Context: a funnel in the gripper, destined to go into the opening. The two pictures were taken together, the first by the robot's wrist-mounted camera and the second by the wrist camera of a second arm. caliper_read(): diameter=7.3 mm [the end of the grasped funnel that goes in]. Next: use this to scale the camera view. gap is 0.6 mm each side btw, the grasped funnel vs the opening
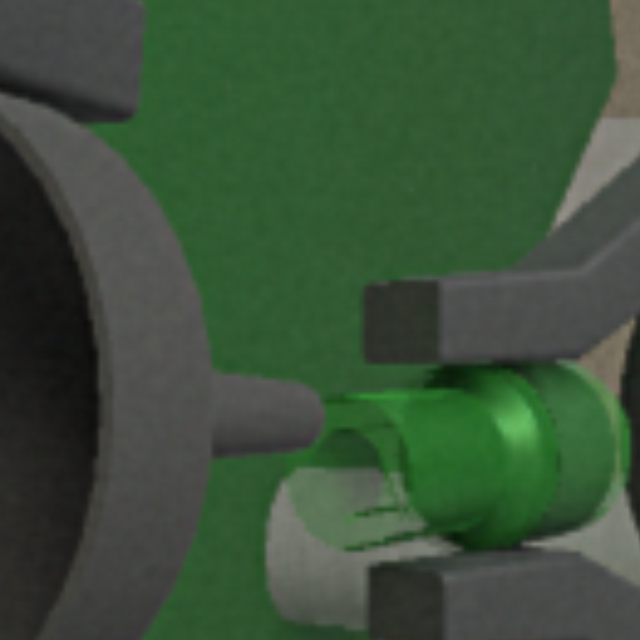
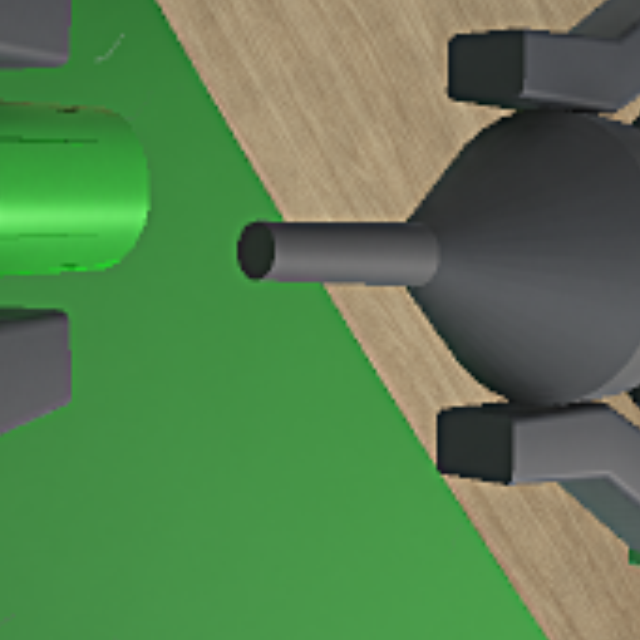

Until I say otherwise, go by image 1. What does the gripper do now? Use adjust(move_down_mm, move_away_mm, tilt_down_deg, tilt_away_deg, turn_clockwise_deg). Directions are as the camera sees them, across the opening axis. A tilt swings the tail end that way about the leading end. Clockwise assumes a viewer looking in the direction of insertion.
adjust(5.4, 7.0, 2, 11, 0)
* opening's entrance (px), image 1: (346, 473)
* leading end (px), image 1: (293, 417)
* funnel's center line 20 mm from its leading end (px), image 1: (170, 415)
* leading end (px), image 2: (255, 250)
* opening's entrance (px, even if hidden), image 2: (91, 188)
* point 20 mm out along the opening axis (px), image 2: (230, 188)
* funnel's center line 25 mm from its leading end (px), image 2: (424, 254)
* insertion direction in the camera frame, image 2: [-0.45, 0.00, -0.89]
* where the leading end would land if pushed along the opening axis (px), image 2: (141, 258)
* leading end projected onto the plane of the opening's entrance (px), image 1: (400, 409)

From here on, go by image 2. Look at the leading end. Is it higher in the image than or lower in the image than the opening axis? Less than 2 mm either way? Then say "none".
lower

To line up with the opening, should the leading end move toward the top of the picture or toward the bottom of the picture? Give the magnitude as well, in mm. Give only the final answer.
6.4 mm up
